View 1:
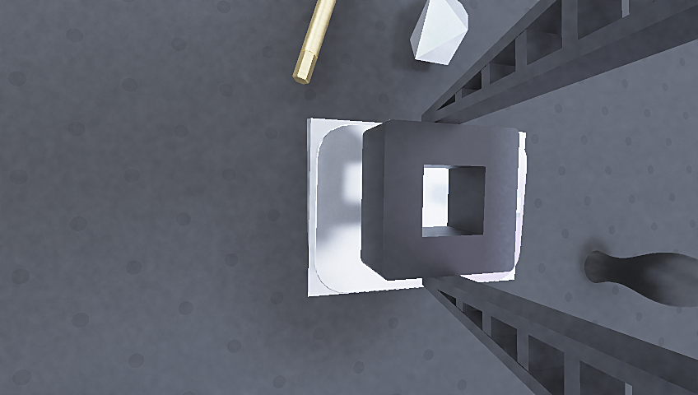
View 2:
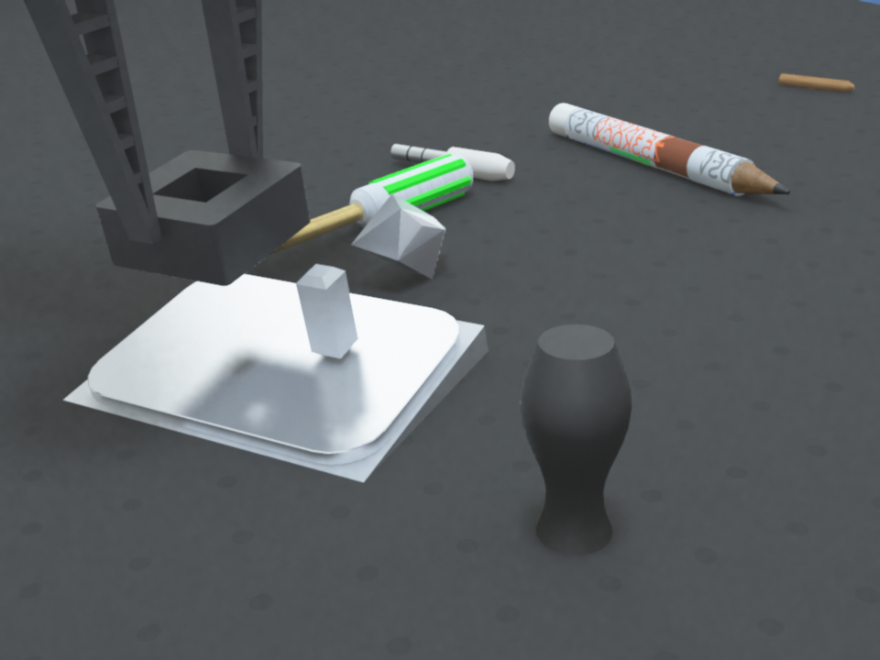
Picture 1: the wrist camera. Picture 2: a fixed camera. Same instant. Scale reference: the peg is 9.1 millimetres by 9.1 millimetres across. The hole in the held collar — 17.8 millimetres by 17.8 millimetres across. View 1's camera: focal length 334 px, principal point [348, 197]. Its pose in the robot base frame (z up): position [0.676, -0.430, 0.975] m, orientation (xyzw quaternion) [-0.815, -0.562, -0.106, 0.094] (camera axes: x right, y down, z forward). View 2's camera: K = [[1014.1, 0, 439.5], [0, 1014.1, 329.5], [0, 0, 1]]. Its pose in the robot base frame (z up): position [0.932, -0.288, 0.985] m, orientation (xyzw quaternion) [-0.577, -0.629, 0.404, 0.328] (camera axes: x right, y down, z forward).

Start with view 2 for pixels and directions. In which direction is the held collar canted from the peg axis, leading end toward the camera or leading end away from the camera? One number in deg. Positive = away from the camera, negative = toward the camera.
-2
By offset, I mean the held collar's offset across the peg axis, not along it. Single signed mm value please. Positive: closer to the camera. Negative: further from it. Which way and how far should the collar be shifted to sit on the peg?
25.3
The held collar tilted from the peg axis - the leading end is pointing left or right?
Left
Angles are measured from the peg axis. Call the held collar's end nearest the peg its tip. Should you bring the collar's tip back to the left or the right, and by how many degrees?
The right, 2°
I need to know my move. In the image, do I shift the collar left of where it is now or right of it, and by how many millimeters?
Right of it, 24.4 mm
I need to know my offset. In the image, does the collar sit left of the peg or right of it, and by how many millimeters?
Left of it, 24.4 mm
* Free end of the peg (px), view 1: [514, 205]
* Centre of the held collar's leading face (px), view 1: [421, 197]
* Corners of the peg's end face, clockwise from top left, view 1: [508, 197], [521, 197], [520, 212], [507, 212]
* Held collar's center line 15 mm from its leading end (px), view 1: [450, 200]
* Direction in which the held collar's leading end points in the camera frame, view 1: [-0.28, -0.05, 0.96]
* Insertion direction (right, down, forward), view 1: [-0.28, -0.10, 0.96]
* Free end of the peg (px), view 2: [319, 270]
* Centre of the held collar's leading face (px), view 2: [213, 242]
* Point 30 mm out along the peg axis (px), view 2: [295, 161]
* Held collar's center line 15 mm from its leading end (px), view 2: [201, 191]
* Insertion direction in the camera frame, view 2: [0.11, 0.82, 0.56]
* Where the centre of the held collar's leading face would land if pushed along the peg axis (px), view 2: [214, 246]
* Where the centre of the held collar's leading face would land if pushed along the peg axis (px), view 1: [420, 197]
